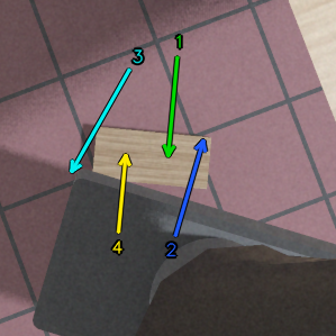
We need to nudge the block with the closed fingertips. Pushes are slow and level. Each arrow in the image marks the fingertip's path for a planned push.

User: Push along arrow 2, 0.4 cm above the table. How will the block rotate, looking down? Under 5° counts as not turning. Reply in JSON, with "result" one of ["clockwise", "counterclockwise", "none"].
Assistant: {"result": "counterclockwise"}
